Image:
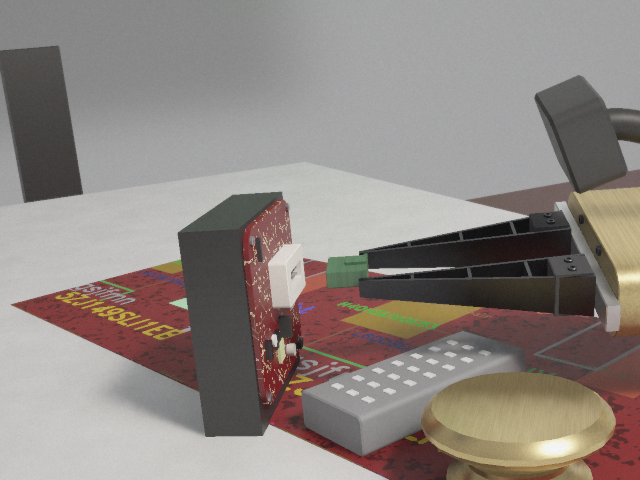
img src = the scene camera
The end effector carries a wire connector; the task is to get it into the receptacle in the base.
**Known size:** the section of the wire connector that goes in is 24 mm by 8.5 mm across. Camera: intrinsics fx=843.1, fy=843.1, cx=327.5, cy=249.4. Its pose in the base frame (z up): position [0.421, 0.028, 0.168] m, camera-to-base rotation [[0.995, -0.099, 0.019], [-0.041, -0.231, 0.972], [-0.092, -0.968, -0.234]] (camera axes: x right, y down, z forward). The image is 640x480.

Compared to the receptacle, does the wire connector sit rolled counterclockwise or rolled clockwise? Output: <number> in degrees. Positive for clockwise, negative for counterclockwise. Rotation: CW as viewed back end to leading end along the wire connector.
-3.2
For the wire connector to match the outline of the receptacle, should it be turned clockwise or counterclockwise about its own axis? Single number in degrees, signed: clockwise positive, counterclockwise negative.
3.2
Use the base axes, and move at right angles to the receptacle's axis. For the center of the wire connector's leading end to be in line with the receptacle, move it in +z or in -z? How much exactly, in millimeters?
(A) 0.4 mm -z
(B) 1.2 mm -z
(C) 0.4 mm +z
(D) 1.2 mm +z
B
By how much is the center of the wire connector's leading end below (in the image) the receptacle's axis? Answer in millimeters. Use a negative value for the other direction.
-0.2
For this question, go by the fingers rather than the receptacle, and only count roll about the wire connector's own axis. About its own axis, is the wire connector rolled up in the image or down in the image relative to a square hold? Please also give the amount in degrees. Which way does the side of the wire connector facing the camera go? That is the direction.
up, 9.4°
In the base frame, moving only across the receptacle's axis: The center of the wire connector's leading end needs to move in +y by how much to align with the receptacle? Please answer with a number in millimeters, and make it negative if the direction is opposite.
3.6
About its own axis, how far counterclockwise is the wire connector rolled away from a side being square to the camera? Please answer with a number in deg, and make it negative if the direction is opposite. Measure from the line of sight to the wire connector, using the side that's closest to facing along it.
18.4
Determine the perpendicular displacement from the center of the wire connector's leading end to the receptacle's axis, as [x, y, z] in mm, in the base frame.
[0.7, 3.6, -1.2]
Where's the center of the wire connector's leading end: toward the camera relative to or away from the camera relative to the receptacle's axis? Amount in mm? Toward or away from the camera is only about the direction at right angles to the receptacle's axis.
Can't tell exactly from this view: somewhere between 5.0 mm toward and 5.0 mm away. A closer look or another angle would help.
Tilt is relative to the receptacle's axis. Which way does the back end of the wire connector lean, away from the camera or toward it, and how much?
Away from the camera, 5.5 degrees.
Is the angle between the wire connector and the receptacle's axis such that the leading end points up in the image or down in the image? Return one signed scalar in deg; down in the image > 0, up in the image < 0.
1.0
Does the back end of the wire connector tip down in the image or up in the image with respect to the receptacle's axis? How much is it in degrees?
up, 1.0°
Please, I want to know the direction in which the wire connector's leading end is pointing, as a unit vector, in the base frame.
[-0.99, 0.10, 0.01]
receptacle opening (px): (296, 274)
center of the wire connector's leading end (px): (327, 272)
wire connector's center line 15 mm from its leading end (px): (358, 270)
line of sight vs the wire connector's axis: 85.3°
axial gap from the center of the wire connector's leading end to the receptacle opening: 16.4 mm
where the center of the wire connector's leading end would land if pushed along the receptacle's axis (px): (294, 274)
